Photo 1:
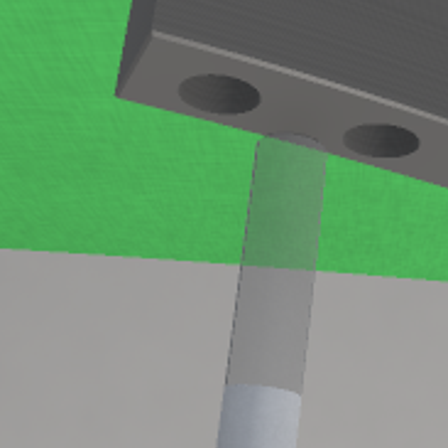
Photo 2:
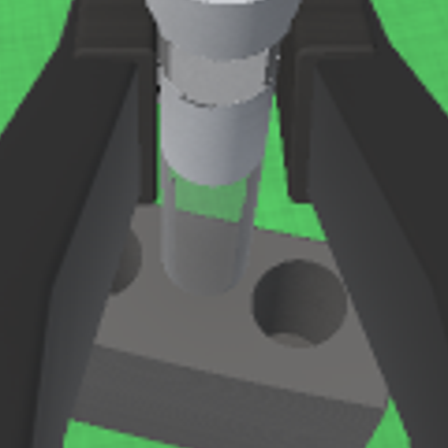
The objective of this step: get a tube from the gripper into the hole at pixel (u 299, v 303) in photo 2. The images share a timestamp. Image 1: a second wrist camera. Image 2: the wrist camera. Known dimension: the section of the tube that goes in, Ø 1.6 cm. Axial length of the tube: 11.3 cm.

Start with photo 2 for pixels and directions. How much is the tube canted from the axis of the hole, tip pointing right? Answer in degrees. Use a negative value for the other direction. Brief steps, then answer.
Tip at (205, 258)
50 mm back along its center line: (212, 153)
If it were straight, that would be at (206, 149)
The difference has a component of 6.5 px right
At about 6.46 px/mm, that's 6.5 / 6.46 = 1.0 mm
Its rear end leans asin(1.0 / 50) = 1° that way, so its tip points left
Answer: -1
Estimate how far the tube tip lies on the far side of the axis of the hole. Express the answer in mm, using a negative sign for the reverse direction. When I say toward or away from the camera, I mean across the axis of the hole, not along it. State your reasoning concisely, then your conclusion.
Photo 2: tip at (205, 258), hole at (299, 303)
Photo 1: tip at (291, 146), hole at (219, 95)
Let g be the gap along the axis, d the offset away from photo 2's camera, and s the offset to the right in photo 2
s ≈ -18.6 mm
In photo 2 it looks 4.9 mm out along the axis: 0.32 g + 0.94 d + 0.11 s = 4.9
In photo 1 it looks 9.2 mm out along the axis: 0.88 g + 0.46 d - 0.07 s = 9.2
Solving: g = 6.2 mm, d = 5.3 mm
Answer: 5.3
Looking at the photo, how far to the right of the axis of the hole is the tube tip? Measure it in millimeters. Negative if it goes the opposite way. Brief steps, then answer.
Tip at (205, 258), hole at (299, 303)
Gap along the axis ≈ 6.3 mm
Pushed straight in, it lands at (205, 269)
Its miss has a component of 97.6 px left
Scale that way ≈ 5.26 px/mm
Offset = 97.6 / 5.26 = 18.6 mm
Answer: -18.6
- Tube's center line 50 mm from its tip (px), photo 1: (266, 365)
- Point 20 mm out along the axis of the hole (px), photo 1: (208, 179)
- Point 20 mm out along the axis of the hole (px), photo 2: (307, 268)
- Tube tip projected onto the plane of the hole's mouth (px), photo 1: (294, 121)
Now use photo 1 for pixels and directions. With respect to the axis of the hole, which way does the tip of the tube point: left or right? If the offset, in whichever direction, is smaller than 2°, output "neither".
neither
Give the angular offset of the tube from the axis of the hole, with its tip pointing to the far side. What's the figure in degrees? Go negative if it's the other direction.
1
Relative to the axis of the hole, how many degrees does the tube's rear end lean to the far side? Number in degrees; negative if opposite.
-1
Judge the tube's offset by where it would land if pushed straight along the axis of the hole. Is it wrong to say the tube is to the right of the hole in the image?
No
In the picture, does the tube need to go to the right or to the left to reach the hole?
It needs to go to the left.
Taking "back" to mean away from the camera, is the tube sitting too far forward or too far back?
too far back
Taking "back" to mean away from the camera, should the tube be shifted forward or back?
forward
